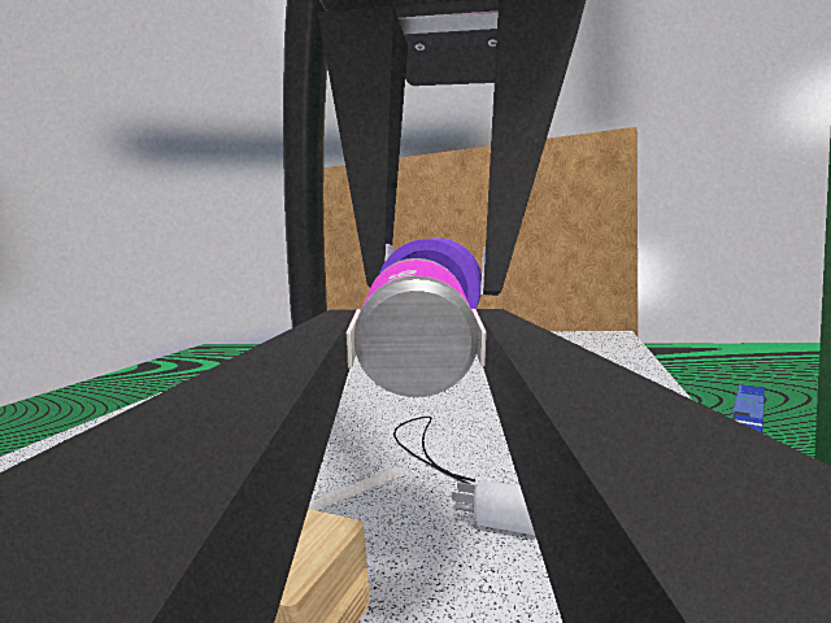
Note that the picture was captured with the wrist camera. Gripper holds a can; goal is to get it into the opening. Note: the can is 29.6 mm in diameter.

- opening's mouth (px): (426, 291)
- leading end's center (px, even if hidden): (416, 304)
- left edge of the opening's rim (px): (387, 290)
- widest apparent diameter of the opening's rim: 82 px
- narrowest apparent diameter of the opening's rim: 79 px
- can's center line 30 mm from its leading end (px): (416, 338)
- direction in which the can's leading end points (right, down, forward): [-0.02, -0.26, 0.97]

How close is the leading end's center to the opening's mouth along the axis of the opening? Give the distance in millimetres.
Hard to tell from nearly end-on: about 26 to 43 mm. A look from the side would settle it.
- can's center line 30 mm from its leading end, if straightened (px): (389, 325)
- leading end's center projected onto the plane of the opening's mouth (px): (432, 291)
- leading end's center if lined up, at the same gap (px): (408, 304)

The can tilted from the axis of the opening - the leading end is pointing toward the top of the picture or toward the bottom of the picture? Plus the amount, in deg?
up, 6°
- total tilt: 14°
